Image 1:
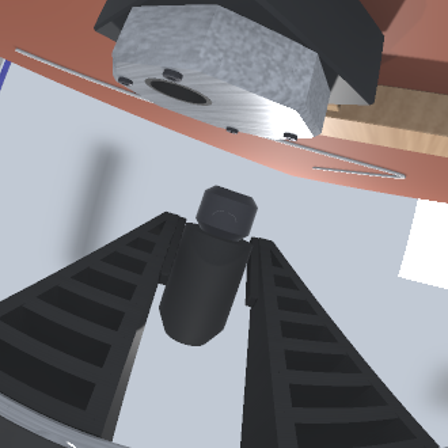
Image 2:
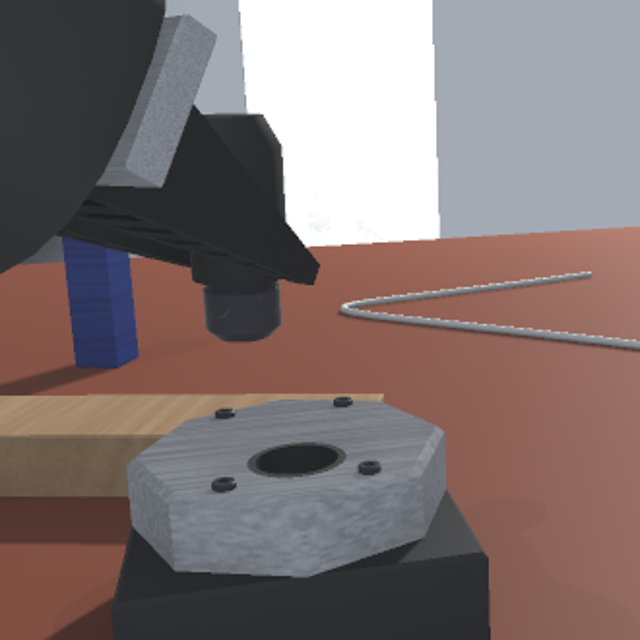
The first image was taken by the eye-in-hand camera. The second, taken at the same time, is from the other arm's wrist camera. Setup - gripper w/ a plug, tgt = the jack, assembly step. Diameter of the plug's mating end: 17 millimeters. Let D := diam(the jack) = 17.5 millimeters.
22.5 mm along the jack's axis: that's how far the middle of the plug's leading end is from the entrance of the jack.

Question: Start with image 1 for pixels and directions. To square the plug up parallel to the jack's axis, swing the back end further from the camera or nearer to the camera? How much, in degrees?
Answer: 2° further
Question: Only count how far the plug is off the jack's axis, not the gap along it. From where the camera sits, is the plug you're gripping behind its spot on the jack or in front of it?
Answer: Behind
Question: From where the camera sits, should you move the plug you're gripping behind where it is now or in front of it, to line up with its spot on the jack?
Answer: In front
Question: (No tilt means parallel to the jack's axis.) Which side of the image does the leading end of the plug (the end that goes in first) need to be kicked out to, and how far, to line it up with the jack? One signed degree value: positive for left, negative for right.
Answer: 3°
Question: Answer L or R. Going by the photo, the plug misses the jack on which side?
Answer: R
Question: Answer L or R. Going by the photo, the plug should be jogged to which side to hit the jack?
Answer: L
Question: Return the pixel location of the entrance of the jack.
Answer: (178, 92)
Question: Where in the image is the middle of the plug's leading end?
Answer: (234, 191)
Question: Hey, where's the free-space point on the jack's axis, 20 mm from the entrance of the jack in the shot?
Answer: (156, 159)
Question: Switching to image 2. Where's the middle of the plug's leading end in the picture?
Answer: (244, 335)
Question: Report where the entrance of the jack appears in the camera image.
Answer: (296, 459)
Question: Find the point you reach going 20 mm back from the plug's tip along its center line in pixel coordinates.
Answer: (239, 249)
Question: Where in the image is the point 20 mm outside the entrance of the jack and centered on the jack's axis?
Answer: (290, 368)
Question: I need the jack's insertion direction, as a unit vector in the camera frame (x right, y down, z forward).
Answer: [0.03, 0.98, 0.18]
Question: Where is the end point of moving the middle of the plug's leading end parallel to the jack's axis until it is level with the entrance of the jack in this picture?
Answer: (251, 428)
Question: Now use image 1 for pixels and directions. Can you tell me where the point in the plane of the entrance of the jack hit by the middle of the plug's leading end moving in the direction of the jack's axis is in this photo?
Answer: (254, 121)
